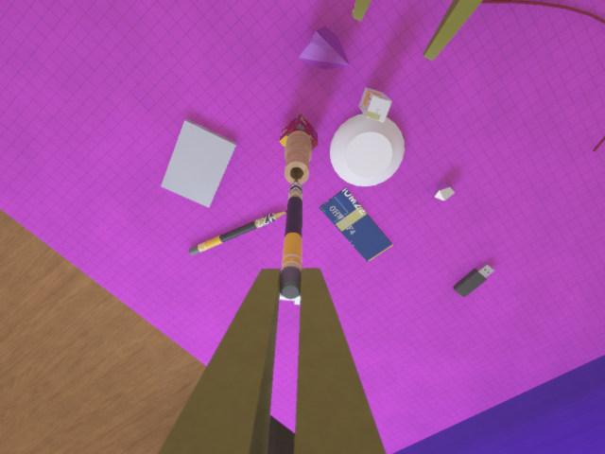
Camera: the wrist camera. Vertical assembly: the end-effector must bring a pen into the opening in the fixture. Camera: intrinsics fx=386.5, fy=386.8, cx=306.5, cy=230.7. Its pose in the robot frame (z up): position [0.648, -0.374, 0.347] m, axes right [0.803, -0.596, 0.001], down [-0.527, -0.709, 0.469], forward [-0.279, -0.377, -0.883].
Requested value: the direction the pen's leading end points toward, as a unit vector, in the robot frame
[0.00, 0.01, -1.00]
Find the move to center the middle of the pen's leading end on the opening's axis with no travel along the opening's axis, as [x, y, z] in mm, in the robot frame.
[0.1, 0.2, 0.0]
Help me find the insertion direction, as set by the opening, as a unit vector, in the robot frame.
[0.00, 0.00, -1.00]
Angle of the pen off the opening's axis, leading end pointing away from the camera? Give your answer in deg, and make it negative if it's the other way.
0
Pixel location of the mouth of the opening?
(296, 173)
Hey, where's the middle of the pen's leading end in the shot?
(296, 179)
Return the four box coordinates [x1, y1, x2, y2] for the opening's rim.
[290, 167, 303, 179]
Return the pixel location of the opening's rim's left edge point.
(290, 172)
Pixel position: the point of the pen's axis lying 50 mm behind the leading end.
(294, 214)
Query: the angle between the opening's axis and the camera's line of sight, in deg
20°
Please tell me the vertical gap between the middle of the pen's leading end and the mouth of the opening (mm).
9.4 mm
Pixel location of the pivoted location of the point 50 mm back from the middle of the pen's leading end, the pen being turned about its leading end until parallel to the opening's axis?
(294, 214)
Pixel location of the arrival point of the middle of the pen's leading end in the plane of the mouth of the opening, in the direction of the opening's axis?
(296, 173)
